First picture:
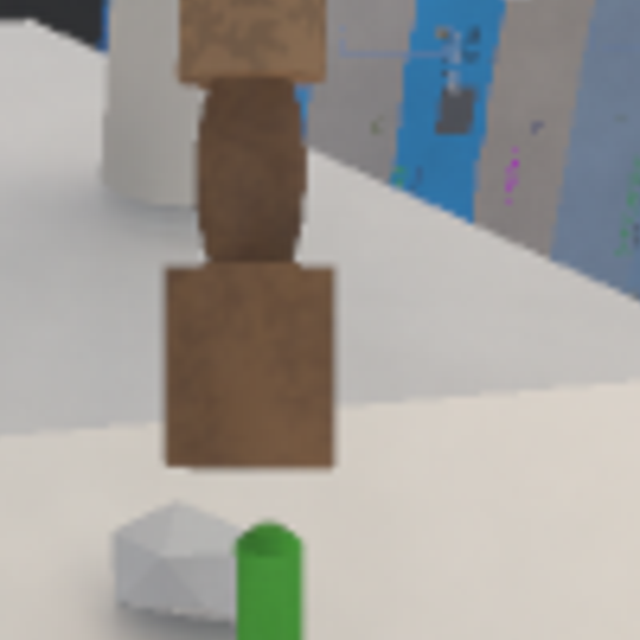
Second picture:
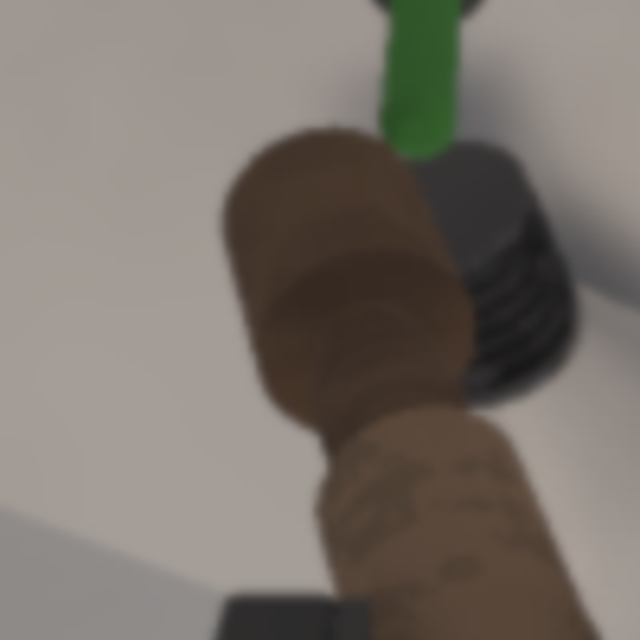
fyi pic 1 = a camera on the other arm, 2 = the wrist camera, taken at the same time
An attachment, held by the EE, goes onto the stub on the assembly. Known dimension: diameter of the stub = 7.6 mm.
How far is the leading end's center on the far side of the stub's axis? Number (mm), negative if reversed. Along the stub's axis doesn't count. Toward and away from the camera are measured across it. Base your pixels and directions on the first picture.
-8
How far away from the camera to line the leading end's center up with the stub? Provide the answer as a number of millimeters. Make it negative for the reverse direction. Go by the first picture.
8
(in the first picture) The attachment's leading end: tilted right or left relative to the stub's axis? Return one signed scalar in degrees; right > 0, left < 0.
-1
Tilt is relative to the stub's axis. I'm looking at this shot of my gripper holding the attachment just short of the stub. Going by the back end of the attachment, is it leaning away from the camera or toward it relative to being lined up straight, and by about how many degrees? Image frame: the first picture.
Away from the camera, 16°
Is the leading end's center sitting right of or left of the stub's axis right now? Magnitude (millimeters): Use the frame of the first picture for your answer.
2 mm left
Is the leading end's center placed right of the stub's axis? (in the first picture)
No
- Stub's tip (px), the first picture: x=268, y=528
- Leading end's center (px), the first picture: x=248, y=466
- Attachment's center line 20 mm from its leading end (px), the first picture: x=249, y=280
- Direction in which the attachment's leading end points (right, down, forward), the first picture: [-0.01, 1.00, -0.01]
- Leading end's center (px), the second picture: x=320, y=214
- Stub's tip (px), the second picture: x=416, y=135
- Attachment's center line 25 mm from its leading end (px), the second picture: x=375, y=369
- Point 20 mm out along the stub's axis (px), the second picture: x=407, y=267
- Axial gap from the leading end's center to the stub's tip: 10 mm
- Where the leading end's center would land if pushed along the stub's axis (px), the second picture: x=329, y=148
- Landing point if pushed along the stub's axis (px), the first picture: x=249, y=555
